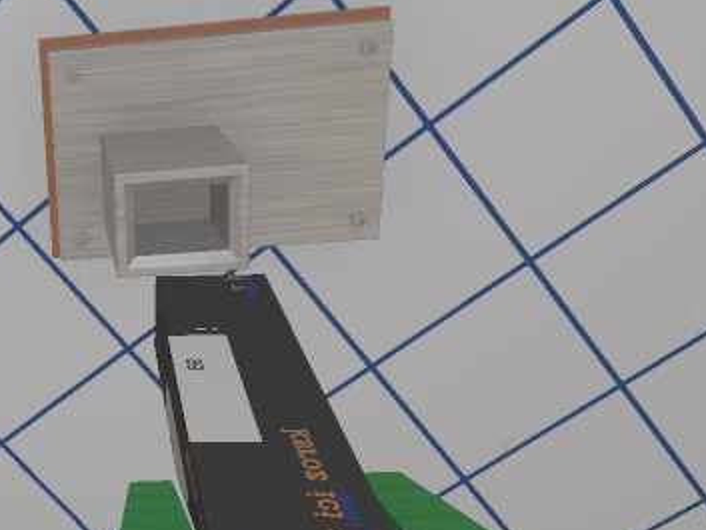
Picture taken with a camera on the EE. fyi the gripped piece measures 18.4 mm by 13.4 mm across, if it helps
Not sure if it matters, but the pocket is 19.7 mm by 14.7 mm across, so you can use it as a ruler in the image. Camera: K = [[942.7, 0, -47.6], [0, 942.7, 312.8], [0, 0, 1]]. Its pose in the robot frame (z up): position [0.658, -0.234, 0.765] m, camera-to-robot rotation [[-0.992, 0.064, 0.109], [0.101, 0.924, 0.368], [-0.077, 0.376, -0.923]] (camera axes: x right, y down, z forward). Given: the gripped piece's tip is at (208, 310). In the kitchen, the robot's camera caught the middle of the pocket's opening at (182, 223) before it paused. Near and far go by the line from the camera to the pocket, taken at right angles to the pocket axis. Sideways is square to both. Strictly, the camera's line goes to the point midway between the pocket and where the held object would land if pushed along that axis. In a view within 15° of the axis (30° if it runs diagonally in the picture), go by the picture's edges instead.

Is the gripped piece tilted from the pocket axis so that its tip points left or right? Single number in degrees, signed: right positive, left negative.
2.9
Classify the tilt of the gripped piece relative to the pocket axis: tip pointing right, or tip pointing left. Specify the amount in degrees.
Right, 2.9 degrees
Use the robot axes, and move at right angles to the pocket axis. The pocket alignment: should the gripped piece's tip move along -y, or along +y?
-y
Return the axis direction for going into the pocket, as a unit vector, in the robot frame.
[0.00, 0.00, -1.00]
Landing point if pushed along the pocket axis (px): (178, 246)
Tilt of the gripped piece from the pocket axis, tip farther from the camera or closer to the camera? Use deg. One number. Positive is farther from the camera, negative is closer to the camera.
-0.1
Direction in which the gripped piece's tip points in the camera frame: [0.12, -0.40, 0.91]
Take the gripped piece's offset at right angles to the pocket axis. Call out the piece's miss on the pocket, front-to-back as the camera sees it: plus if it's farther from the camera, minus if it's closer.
+4.2 mm
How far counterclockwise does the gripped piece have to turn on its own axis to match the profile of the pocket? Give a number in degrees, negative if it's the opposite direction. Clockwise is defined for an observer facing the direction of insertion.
2.0
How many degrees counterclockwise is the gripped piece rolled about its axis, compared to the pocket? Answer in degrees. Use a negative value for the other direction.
-2.0
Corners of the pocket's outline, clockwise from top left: (134, 192), (231, 185), (230, 253), (136, 259)
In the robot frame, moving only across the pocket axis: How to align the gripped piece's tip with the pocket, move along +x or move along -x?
-x
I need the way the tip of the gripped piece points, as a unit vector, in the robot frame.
[-0.05, -0.02, -1.00]
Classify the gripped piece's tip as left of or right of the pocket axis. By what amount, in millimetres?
Left, 2.9 mm
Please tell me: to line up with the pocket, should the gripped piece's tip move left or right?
Right
